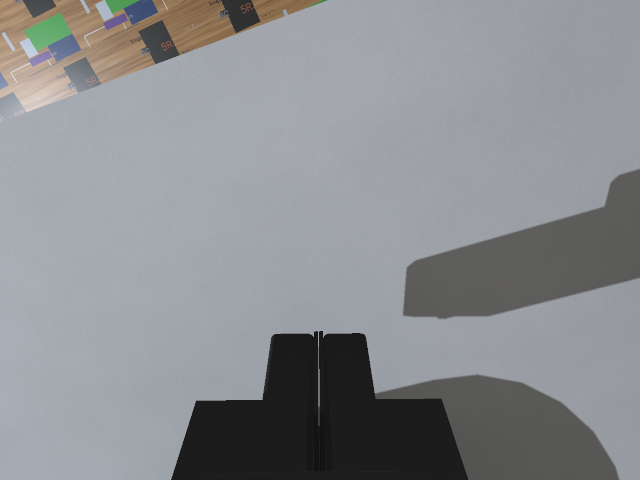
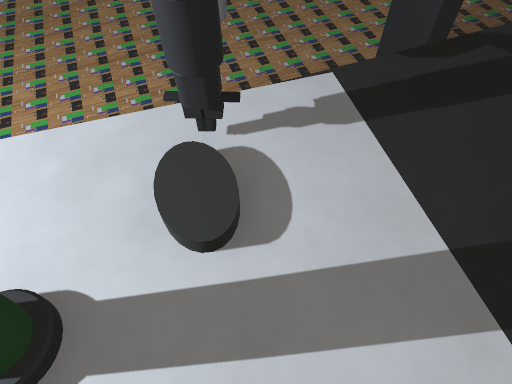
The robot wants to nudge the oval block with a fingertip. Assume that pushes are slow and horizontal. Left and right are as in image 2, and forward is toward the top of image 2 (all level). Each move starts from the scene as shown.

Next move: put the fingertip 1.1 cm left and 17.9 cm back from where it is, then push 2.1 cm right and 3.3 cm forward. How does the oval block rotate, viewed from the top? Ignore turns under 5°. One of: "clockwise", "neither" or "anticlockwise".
anticlockwise

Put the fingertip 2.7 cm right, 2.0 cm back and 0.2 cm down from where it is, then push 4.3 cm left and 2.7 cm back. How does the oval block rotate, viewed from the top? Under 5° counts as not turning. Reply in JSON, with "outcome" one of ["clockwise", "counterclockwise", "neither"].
{"outcome": "counterclockwise"}

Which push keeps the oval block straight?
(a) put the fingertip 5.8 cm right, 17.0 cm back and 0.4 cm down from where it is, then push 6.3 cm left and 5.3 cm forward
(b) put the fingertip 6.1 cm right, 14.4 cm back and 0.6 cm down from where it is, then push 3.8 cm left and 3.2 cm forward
(b)

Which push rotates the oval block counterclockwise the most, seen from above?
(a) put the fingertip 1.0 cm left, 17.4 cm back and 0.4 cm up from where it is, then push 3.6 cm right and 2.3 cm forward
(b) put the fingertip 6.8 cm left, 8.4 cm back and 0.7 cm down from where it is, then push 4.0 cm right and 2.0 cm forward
(a)
